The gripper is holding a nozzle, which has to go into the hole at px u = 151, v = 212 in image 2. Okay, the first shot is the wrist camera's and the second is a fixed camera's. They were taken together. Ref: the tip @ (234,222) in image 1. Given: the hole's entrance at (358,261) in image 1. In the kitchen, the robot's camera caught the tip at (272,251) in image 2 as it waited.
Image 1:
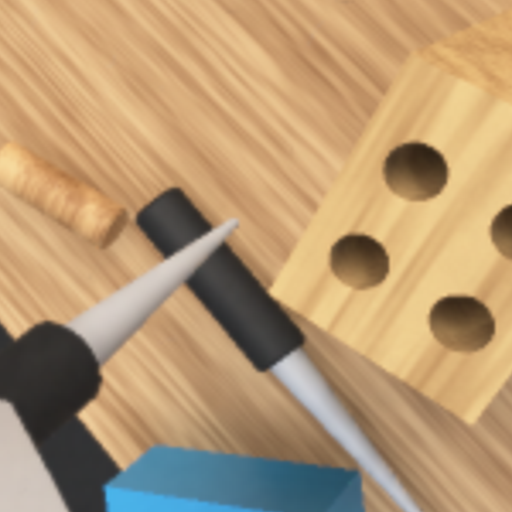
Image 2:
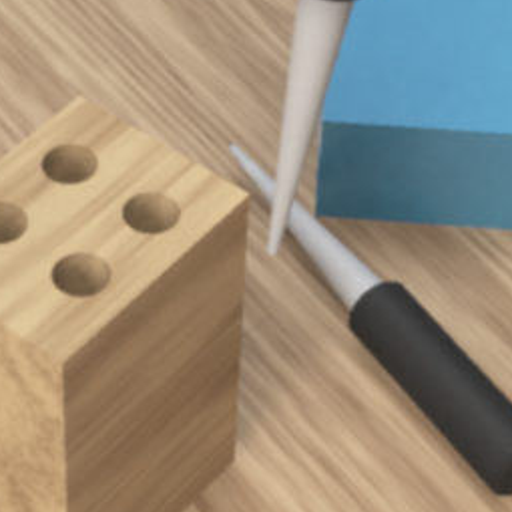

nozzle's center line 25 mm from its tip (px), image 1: (161,282)
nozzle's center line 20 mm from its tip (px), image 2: (293,153)
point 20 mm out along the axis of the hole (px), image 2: (152,127)
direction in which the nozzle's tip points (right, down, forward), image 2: [-0.13, 0.83, 0.54]
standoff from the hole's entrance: 0 mm
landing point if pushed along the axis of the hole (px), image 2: (272,252)
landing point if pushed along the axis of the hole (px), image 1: (235,222)
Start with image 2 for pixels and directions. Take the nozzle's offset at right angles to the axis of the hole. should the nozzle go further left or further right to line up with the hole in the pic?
further left
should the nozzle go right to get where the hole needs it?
no
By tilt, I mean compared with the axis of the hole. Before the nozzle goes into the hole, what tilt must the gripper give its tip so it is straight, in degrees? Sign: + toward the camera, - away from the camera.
-9°
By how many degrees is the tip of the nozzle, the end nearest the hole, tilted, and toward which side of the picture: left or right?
7° to the left
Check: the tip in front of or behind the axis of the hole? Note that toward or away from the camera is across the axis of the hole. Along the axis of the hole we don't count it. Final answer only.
in front
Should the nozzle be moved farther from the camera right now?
Yes
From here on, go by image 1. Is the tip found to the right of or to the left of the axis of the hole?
left
